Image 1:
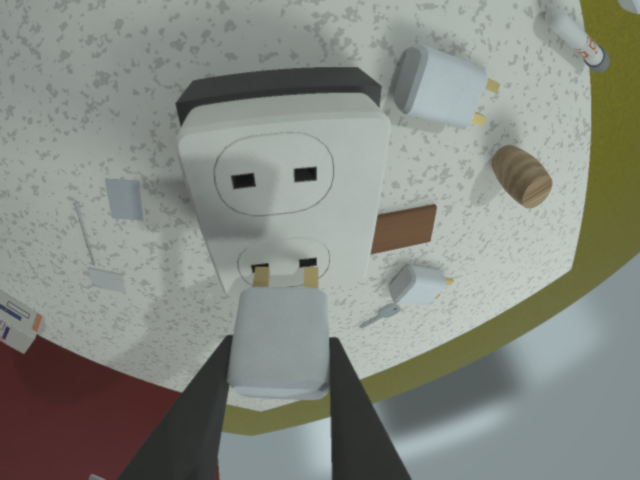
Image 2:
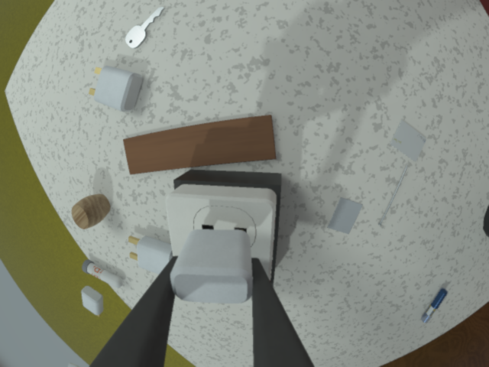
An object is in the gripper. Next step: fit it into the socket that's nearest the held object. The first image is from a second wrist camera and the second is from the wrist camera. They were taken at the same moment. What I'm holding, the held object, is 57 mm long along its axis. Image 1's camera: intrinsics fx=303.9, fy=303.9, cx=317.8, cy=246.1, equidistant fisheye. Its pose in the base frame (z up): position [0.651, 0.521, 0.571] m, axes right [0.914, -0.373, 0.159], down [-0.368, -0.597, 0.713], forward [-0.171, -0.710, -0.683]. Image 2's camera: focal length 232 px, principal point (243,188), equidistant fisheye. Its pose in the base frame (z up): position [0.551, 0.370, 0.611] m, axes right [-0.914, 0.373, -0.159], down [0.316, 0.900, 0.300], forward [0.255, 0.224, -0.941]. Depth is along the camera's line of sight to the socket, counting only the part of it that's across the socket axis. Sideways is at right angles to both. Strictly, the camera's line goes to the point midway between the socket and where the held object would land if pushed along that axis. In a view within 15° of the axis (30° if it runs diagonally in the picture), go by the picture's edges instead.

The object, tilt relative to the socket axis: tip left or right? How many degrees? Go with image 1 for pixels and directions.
9 degrees right
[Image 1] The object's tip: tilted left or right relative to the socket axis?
right
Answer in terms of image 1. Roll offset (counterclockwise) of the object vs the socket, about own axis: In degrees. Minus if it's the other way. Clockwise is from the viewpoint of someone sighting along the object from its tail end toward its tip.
0
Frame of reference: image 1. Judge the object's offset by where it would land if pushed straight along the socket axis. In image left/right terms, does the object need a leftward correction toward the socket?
Yes
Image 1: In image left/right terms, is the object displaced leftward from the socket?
No
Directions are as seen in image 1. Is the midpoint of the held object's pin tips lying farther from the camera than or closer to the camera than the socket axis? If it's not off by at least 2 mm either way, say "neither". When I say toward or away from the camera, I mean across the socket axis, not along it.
neither
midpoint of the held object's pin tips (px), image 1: (287,268)
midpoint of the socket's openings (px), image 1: (284,265)
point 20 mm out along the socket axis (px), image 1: (288,301)
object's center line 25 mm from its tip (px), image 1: (283,317)
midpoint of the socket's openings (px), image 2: (223,230)
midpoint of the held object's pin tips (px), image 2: (221,232)
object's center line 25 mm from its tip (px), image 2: (217,252)
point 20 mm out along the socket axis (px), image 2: (215,246)
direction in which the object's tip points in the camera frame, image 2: [0.00, -0.27, 0.96]
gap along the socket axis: 2.4 mm
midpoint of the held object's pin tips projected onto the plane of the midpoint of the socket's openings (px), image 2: (222,230)
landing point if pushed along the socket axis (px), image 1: (286,264)
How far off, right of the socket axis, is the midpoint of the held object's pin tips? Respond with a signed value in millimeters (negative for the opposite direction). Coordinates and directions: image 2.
-0.9
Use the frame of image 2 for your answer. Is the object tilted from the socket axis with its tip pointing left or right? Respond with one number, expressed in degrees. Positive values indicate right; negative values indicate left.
-7
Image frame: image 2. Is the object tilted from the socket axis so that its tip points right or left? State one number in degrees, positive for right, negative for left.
-7
